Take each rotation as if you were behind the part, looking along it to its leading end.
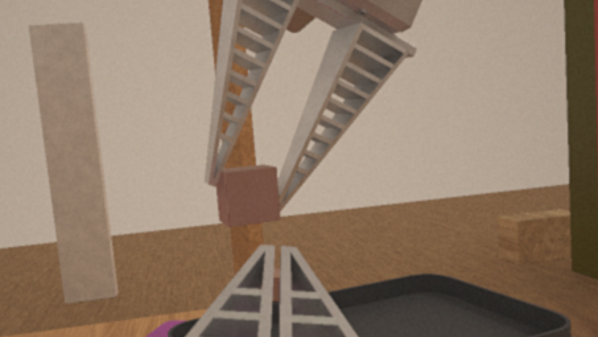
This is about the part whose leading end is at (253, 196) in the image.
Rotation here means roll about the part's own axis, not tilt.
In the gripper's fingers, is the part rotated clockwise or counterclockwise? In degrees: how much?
clockwise, 28 degrees
